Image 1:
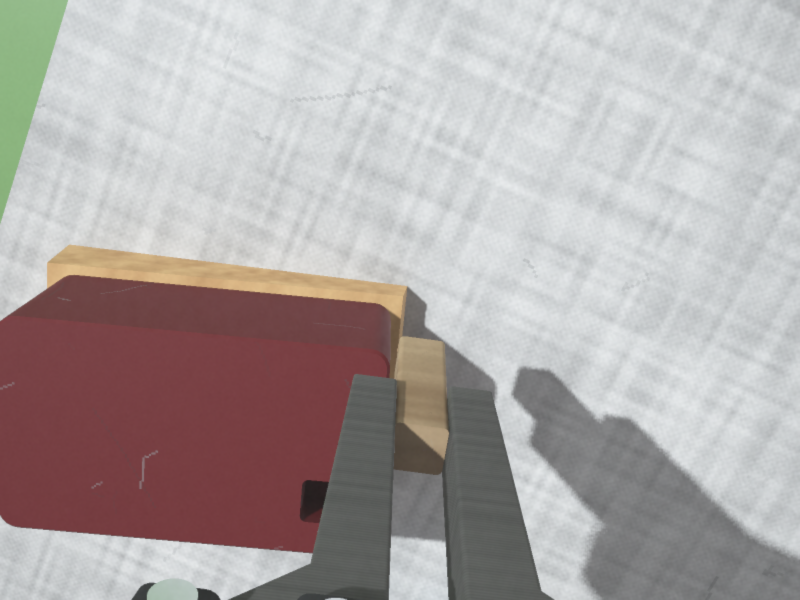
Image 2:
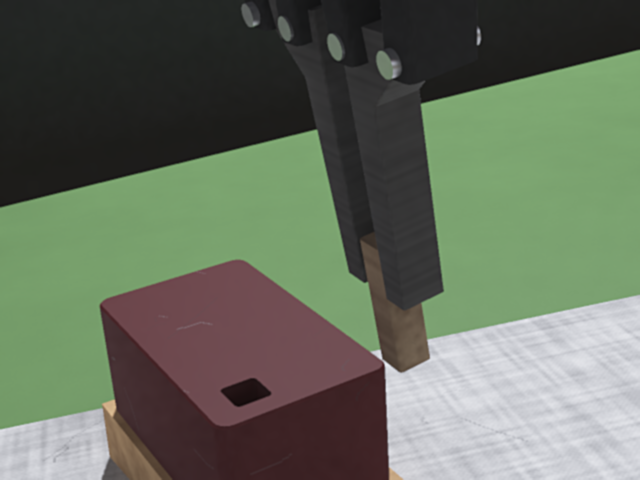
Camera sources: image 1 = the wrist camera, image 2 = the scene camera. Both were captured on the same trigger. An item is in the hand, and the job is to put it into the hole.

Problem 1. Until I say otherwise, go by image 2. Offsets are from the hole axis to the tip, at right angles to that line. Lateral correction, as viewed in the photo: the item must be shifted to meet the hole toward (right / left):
Left

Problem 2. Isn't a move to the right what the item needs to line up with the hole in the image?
No

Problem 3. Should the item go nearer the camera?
Yes

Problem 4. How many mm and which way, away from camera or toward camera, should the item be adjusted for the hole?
2.8 mm toward the camera.

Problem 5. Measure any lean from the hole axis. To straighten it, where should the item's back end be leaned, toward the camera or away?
It should be leaned away from the camera.

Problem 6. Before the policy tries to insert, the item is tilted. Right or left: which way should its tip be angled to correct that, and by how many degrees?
Left, 7 degrees

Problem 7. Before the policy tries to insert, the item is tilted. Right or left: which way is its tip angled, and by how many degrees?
Right, 7 degrees

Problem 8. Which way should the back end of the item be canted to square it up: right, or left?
It should be canted right.
